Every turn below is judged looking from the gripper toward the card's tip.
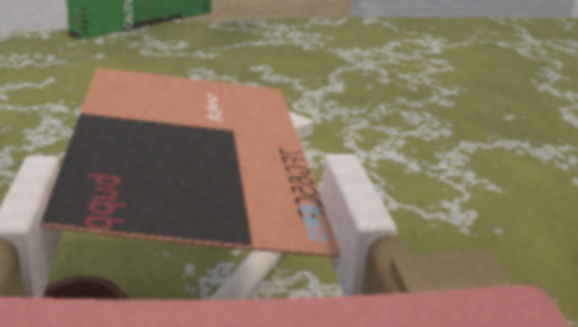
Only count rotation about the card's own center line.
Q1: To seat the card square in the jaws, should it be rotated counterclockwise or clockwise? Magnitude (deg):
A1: counterclockwise, 7 degrees
